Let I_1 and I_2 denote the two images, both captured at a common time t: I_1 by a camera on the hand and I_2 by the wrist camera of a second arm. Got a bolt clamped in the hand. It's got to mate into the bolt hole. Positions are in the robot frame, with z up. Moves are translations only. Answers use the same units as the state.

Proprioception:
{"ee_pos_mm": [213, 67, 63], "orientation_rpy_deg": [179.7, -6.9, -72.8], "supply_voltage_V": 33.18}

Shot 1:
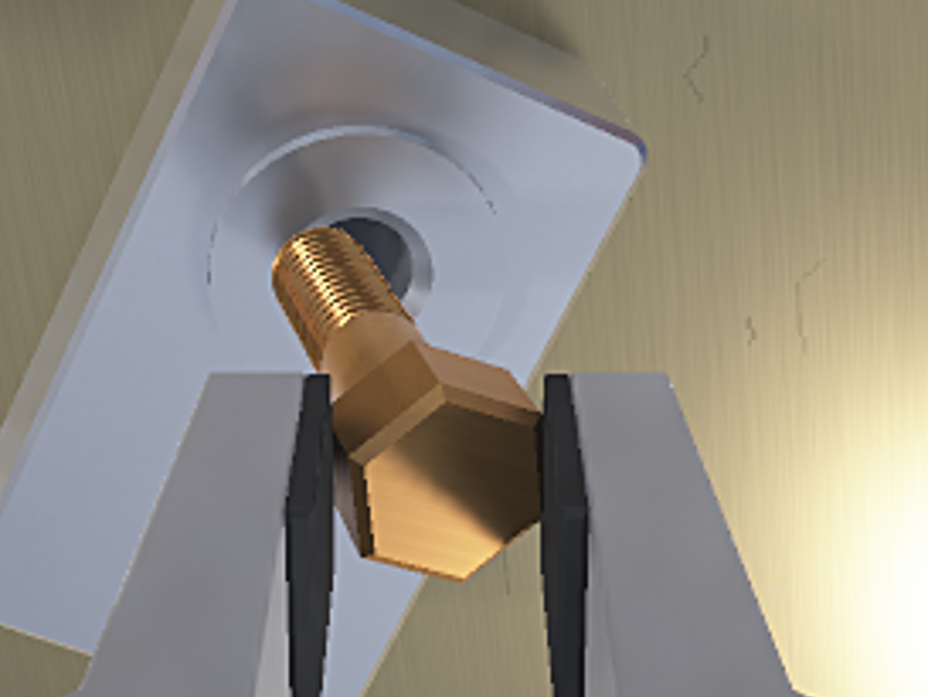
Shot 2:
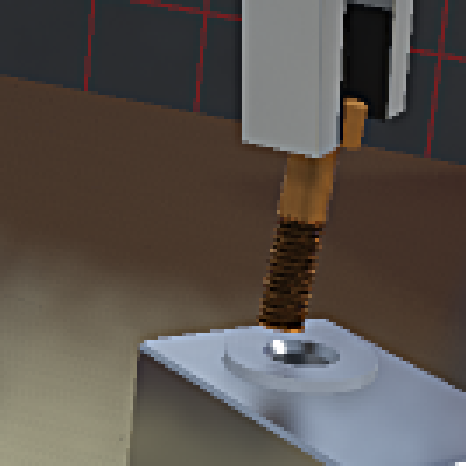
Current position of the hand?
[213, 67, 63]
